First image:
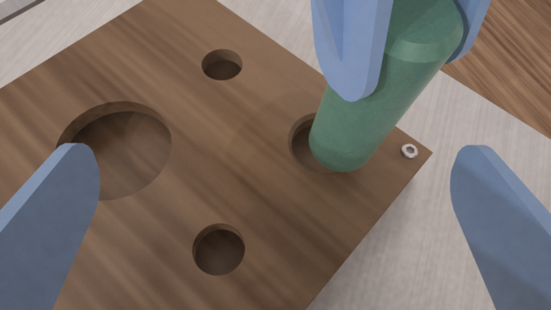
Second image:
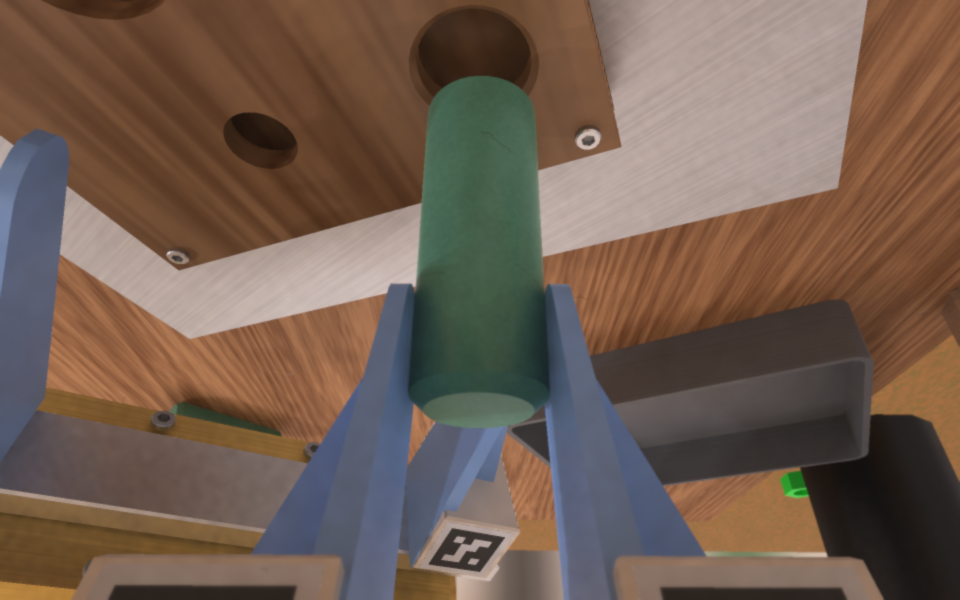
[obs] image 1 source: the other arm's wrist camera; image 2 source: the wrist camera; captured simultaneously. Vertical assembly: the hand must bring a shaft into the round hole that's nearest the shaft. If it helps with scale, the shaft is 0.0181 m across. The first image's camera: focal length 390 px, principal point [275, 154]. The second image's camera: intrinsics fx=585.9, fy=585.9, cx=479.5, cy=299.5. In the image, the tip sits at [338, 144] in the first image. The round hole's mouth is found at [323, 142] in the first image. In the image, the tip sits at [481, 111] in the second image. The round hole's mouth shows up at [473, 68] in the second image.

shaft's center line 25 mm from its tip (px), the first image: [364, 99]
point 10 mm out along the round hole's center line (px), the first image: [329, 124]
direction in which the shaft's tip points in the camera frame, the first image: [-0.08, 0.39, 0.92]
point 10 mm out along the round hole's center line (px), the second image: [473, 106]
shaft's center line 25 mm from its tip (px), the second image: [480, 231]
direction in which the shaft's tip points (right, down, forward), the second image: [0.01, -0.87, 0.49]
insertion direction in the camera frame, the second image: [0.00, -0.82, 0.57]
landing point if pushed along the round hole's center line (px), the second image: [481, 92]
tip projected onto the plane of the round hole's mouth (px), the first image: [335, 153]
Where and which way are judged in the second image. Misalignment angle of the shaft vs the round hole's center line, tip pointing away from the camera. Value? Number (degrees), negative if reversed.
-6
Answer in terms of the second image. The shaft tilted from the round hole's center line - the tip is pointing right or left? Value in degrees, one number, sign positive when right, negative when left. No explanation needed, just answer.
0
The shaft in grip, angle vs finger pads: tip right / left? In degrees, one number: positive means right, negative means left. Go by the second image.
0
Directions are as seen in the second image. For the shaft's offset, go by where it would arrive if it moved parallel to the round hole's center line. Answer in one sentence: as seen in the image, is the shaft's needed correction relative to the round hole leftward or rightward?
Its needed correction is leftward.
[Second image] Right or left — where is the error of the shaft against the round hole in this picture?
Right
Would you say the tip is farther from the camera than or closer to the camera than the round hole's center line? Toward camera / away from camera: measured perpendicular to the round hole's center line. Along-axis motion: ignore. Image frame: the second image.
farther
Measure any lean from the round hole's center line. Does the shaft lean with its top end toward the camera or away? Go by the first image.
toward
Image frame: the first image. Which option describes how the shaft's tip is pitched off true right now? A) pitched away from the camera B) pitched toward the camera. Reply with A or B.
A
